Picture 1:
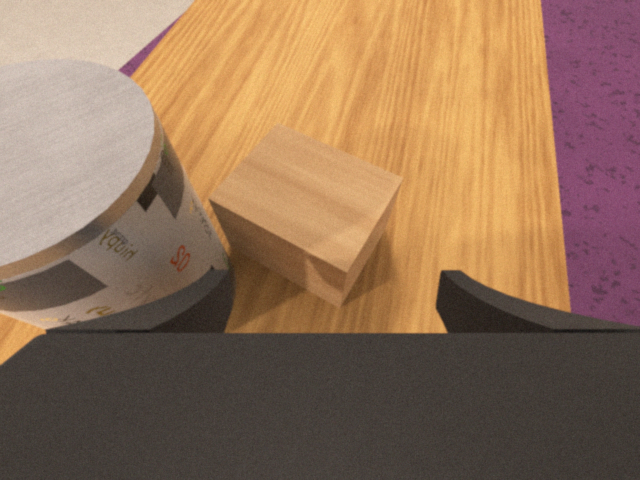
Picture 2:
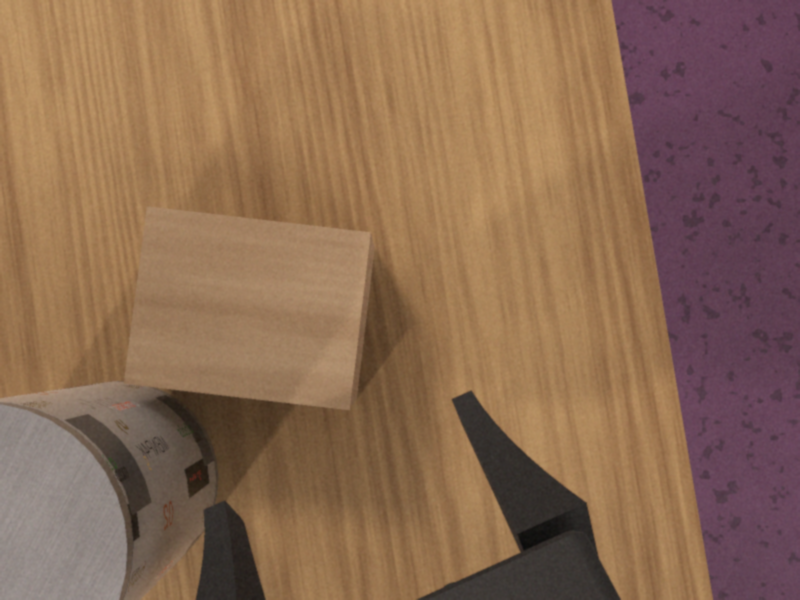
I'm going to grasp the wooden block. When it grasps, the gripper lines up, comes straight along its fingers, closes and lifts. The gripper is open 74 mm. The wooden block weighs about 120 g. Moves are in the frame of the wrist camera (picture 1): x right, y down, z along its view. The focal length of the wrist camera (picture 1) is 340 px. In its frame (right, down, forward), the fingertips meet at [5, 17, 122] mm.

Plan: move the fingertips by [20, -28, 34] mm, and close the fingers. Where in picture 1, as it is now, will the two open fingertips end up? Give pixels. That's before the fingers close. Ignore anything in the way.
[294, 216] and [456, 217]

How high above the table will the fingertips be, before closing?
46 mm

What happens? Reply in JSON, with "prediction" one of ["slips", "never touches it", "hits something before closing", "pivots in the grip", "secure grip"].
{"prediction": "hits something before closing"}

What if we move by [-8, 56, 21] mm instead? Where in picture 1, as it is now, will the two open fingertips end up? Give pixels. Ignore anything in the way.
[226, 414] and [402, 414]

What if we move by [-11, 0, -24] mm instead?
[172, 300] and [428, 300]

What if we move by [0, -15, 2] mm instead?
[232, 247] and [436, 247]

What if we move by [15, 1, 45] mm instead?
[286, 276] and [437, 277]

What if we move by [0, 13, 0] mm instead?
[229, 325] and [436, 325]

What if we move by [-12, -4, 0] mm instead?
[198, 277] and [405, 277]

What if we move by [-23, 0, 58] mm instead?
[217, 272] and [357, 272]

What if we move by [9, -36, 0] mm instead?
[257, 187] and [463, 188]
